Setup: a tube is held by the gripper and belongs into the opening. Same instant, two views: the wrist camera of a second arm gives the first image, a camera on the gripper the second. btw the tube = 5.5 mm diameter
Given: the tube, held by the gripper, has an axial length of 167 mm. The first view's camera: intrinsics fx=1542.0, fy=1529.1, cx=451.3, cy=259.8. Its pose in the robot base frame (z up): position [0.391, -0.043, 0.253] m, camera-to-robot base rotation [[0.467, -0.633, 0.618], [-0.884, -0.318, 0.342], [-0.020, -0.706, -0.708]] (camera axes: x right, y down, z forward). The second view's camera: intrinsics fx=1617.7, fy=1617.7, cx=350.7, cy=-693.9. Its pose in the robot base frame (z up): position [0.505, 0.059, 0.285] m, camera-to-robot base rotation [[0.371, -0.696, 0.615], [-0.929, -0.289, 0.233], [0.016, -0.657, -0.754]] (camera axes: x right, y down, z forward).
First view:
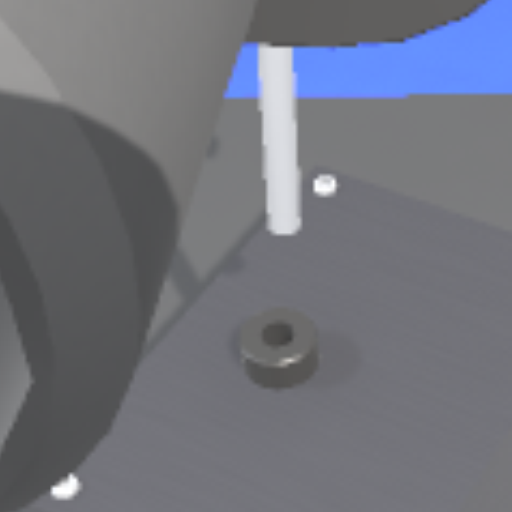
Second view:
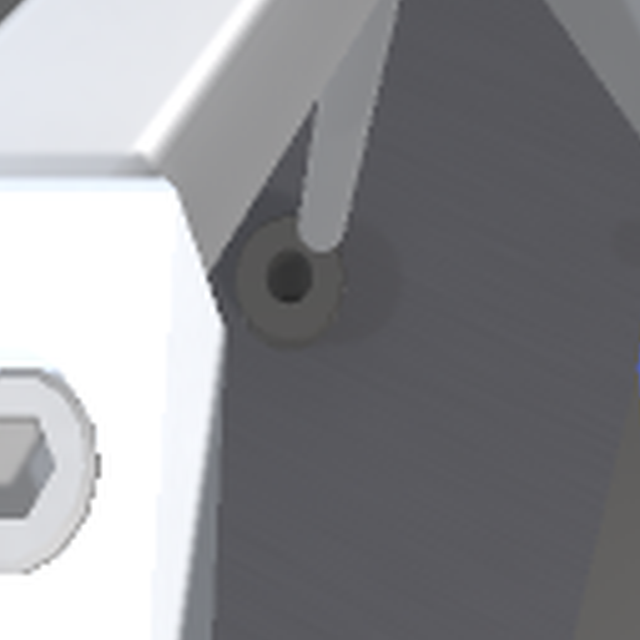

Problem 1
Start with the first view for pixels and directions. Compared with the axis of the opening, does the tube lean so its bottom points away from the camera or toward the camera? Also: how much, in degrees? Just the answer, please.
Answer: Toward, 1°
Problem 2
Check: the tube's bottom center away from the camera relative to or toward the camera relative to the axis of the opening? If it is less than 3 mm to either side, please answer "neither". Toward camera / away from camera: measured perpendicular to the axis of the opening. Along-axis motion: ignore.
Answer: neither
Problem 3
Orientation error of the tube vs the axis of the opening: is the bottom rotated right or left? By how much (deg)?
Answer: Left, 3°
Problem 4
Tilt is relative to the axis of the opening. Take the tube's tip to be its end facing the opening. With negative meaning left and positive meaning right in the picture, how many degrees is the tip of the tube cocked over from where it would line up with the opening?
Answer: -3°
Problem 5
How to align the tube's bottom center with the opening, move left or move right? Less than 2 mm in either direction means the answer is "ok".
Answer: Left
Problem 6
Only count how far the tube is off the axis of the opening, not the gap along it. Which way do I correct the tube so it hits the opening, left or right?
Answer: left
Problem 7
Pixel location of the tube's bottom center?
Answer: (284, 224)
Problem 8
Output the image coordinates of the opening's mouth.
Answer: (277, 334)
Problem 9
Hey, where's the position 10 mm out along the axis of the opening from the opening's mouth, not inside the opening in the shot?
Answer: (271, 297)
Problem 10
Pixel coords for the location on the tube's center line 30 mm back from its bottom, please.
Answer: (277, 86)
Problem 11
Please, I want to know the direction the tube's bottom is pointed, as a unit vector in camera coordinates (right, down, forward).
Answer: [-0.03, 0.73, 0.69]
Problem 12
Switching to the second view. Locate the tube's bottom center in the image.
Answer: (321, 225)
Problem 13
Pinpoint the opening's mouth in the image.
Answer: (289, 276)
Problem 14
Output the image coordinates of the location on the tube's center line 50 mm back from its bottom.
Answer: (349, 86)
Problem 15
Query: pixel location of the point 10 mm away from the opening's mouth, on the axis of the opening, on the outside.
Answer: (288, 259)
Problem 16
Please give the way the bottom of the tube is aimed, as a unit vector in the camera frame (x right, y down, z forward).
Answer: [-0.07, 0.68, 0.73]
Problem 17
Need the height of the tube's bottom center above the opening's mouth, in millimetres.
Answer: 29 mm
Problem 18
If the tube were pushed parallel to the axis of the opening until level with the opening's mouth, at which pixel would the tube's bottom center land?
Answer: (321, 275)
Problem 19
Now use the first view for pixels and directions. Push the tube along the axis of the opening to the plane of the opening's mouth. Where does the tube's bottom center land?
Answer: (299, 335)
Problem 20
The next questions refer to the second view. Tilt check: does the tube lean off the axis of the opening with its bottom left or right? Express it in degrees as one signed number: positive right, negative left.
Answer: -3
